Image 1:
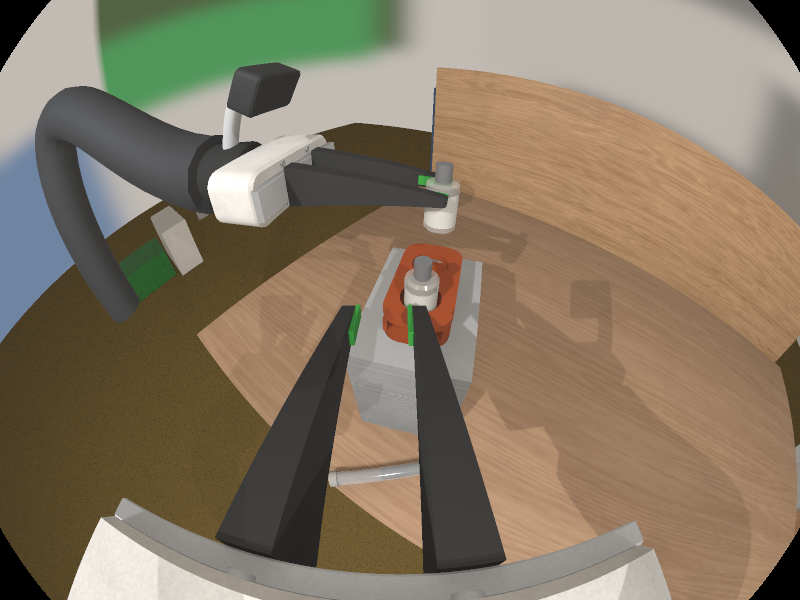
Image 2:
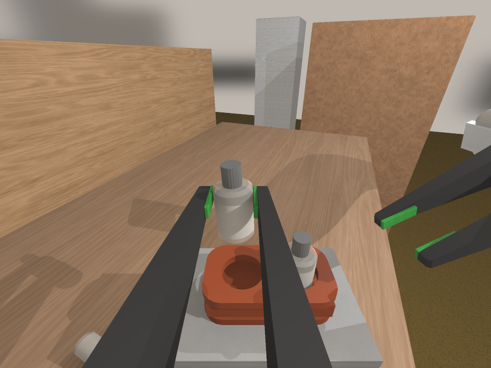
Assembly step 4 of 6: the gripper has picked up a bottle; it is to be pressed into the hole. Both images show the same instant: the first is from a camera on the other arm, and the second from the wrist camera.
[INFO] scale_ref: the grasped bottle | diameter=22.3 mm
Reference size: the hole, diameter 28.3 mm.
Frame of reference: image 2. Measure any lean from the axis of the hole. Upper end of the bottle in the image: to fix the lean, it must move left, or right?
right
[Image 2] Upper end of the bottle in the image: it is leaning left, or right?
left
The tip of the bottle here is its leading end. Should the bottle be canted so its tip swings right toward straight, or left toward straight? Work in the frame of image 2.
Left
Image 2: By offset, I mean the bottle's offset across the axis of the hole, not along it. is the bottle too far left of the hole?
yes
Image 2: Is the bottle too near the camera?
No
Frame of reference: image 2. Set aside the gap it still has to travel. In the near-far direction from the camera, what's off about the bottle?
It's too far from the camera.
